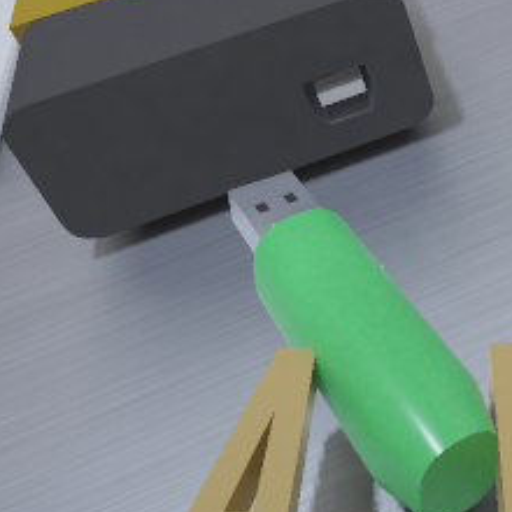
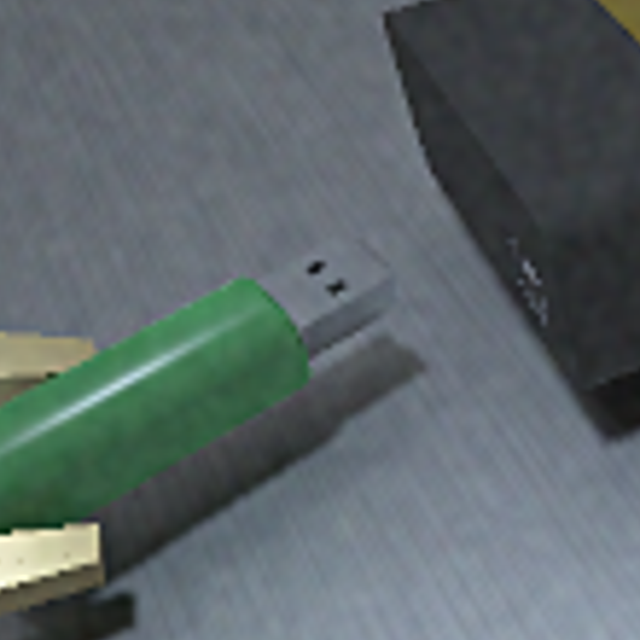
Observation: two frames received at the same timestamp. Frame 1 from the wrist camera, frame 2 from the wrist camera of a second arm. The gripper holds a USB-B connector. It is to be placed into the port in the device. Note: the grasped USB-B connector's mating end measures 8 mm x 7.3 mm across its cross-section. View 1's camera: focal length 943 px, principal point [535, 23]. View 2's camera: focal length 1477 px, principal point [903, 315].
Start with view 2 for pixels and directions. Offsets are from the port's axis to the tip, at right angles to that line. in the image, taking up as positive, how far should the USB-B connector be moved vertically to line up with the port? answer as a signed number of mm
-6.3 mm
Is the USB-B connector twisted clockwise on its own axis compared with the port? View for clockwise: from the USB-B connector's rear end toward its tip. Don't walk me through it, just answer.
yes
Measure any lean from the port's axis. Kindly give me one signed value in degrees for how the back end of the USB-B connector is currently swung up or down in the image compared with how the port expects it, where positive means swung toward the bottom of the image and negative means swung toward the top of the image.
+9°
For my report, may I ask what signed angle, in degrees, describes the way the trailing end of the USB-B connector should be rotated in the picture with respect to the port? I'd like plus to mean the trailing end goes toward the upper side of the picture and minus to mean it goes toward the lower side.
+9°
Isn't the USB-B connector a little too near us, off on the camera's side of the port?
No
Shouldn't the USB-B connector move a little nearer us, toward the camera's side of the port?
Yes
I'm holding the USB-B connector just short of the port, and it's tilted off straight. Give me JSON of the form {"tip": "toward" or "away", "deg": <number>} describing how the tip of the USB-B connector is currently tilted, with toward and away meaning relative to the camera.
{"tip": "away", "deg": 15}
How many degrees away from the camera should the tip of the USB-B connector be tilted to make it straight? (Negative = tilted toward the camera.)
-15°
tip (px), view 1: [262, 203]
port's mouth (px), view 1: [342, 96]
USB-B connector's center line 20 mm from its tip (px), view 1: [328, 295]
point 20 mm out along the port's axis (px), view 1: [369, 189]
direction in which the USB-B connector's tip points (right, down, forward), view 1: [-0.58, -0.37, 0.73]
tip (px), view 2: [376, 273]
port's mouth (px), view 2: [527, 280]
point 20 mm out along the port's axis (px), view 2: [339, 352]
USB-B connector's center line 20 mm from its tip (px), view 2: [207, 369]
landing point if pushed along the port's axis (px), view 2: [488, 232]
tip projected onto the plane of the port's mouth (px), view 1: [253, 142]
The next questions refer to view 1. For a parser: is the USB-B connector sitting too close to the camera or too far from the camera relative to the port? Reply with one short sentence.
It is too far from the camera.
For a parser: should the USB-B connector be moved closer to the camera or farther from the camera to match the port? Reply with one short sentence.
It should be moved closer to the camera.
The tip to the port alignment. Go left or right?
right
